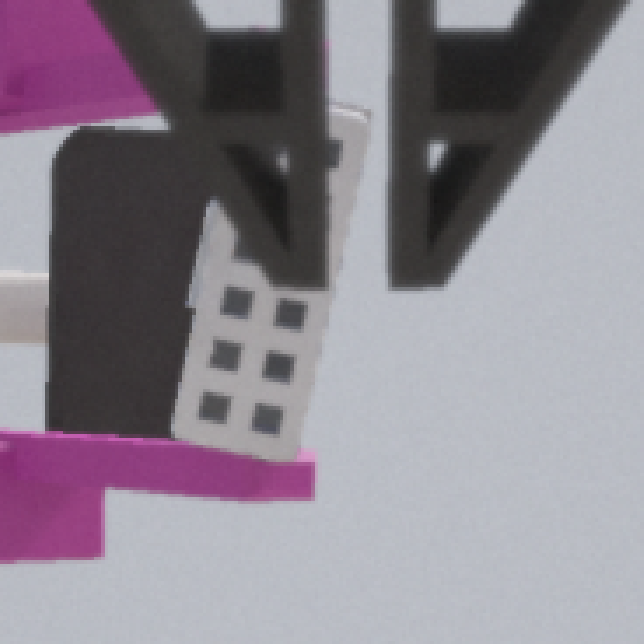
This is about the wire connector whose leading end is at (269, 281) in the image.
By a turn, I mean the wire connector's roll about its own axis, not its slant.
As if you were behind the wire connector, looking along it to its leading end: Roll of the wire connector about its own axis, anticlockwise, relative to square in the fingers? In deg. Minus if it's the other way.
11
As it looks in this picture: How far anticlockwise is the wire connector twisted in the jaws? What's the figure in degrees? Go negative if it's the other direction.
-11
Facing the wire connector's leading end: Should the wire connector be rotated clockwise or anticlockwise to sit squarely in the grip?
Anticlockwise
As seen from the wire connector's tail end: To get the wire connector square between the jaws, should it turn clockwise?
Yes
